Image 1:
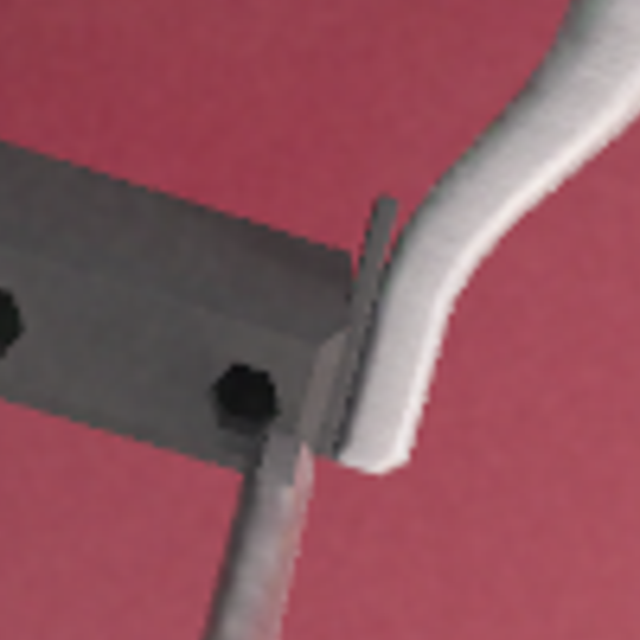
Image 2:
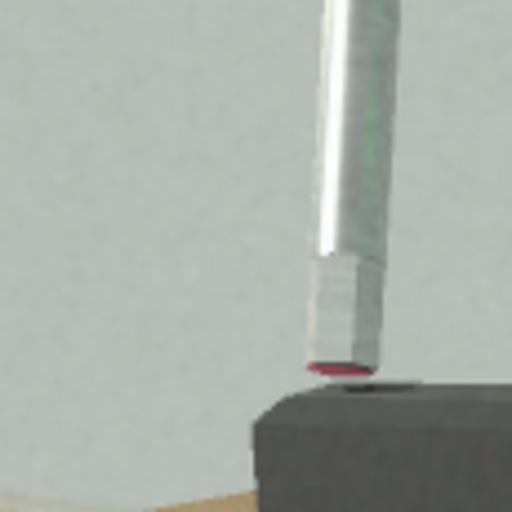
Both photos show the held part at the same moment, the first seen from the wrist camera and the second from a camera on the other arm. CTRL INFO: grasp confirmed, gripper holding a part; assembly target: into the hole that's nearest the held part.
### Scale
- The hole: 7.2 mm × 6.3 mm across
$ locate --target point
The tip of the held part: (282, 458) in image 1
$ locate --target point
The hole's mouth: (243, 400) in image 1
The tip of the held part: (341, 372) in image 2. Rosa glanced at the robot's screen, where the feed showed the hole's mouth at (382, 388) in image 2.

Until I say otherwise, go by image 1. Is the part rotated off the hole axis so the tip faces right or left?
right

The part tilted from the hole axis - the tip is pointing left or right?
right

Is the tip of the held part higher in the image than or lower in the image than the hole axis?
lower

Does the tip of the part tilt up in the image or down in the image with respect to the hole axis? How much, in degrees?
17 degrees up

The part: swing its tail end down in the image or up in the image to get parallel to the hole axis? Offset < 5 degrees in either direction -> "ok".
up

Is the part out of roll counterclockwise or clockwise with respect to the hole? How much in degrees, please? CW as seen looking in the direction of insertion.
5 degrees counterclockwise

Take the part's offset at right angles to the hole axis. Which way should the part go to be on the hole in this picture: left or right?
left

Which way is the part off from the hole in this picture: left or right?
right
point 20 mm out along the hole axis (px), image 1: (232, 443)
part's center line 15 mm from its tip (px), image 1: (262, 540)
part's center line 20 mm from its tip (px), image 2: (354, 153)
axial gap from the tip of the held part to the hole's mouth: 0.09 cm
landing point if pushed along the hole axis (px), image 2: (342, 382)
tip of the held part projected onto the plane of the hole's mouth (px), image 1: (282, 456)
